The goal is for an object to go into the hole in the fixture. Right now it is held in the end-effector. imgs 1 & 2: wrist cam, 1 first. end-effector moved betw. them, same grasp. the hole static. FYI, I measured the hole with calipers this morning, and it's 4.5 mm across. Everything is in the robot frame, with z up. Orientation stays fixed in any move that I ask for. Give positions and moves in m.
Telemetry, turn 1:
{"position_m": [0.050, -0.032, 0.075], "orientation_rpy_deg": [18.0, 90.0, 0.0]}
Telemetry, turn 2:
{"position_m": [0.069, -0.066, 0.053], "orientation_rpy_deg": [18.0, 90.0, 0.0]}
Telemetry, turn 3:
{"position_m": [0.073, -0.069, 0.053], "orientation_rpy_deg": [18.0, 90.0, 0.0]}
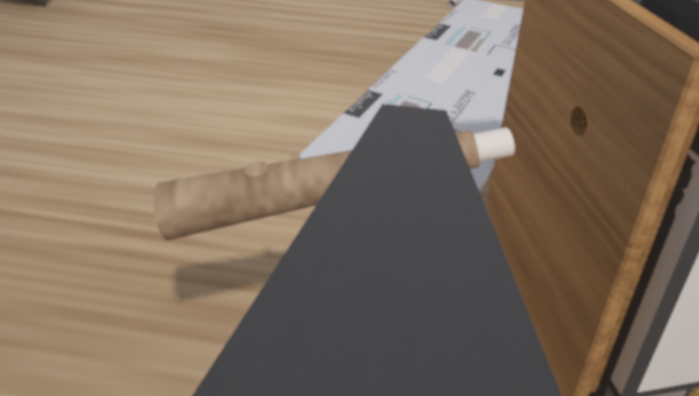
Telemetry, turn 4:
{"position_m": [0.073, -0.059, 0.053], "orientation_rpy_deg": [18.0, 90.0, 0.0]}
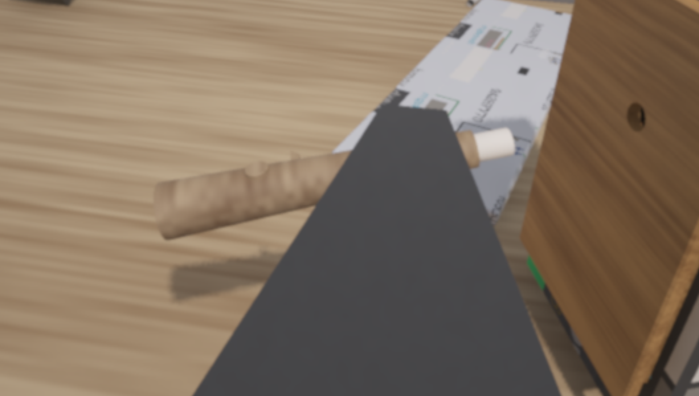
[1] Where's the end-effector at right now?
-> [0.073, -0.059, 0.053]
